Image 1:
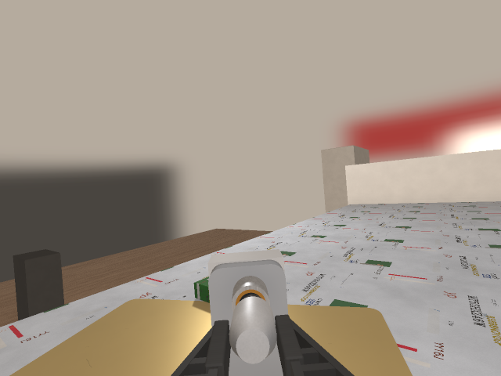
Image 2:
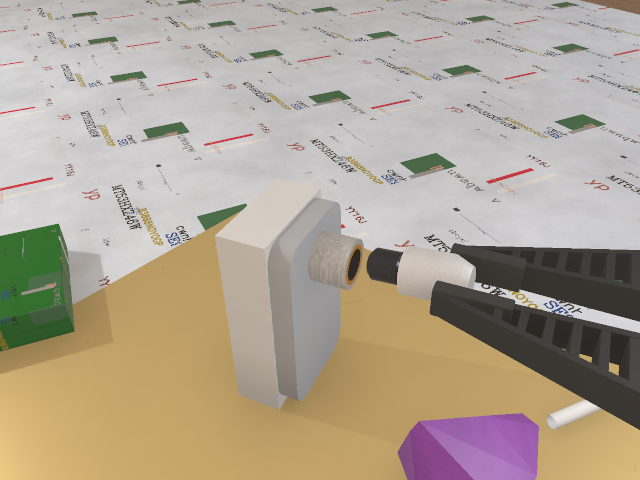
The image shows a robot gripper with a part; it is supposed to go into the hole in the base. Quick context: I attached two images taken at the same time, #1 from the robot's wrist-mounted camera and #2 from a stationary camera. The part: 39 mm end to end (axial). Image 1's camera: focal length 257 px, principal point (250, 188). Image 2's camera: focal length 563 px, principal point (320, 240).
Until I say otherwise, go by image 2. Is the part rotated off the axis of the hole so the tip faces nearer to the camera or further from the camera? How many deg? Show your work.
If it were straight, the part would be seen about 75° from end-on
It's seen about 70° from end-on
Its rear end leans 75 - 70 = 5° nearer to the camera, so its tip points further from the camera
Answer: 5° further
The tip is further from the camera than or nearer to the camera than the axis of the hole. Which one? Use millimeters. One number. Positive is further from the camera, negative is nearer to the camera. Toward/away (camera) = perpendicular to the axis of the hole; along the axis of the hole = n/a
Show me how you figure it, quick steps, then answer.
Image 2: tip at (370, 262), hole at (354, 264)
Image 1: tip at (253, 306), hole at (250, 304)
Let g be the gap along the axis, d the offset away from image 2's camera, and s the offset downward in image 2
s ≈ -2.4 mm
In image 2 it looks 6.0 mm out along the axis: 0.96 g + 0.29 d = 6.0
In image 1 it looks 1.1 mm across the axis (right is positive): 0.79 d - 0.61 s = 1.1
Solving: g = 6.4 mm, d = -0.5 mm
Answer: -0.5
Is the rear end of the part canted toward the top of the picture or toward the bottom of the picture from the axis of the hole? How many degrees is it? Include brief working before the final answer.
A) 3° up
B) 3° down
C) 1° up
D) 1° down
Tip at (370, 262)
30 mm back along its center line: (447, 278)
If it were straight, that would be at (447, 282)
The difference has a component of 4.0 px toward the top of the picture
At about 2.74 px/mm, that's 4.0 / 2.74 = 1.5 mm
Its rear end leans asin(1.5 / 30) = 3° that way, so its tip points toward the bottom of the picture
Answer: A
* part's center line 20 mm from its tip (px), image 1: (252, 323)
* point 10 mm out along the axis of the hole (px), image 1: (251, 313)
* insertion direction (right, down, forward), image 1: [-0.02, 0.00, 1.00]
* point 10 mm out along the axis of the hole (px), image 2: (378, 271)
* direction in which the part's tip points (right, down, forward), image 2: [-0.89, -0.17, 0.42]
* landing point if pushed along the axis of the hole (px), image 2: (355, 258)
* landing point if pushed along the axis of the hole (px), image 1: (252, 300)
